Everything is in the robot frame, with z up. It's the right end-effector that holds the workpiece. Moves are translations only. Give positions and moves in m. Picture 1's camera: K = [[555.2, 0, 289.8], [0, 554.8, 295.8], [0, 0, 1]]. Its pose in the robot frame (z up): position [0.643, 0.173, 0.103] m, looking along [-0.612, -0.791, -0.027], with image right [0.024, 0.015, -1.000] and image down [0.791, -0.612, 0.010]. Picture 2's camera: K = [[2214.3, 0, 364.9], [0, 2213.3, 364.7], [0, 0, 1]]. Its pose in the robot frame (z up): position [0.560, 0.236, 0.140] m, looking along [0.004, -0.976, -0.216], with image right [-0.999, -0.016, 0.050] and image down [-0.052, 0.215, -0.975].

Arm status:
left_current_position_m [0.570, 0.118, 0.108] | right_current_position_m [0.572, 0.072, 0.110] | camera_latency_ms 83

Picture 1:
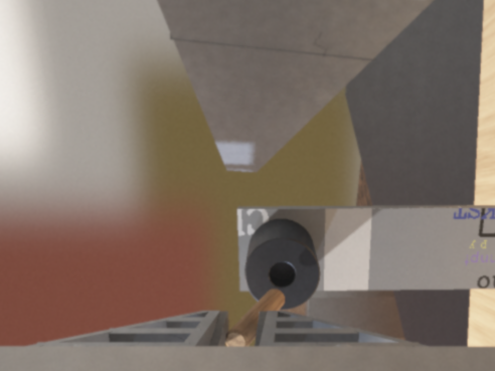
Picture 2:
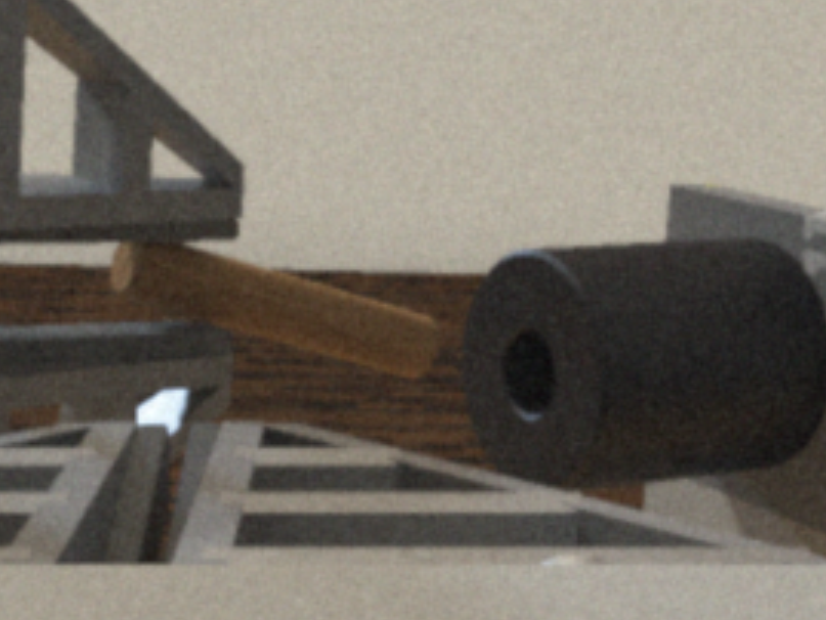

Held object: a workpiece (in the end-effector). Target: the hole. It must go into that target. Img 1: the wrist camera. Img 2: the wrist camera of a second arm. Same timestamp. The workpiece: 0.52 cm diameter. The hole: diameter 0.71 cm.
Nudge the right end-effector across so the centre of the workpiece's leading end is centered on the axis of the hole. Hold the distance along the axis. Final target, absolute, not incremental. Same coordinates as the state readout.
[0.570, 0.075, 0.108]
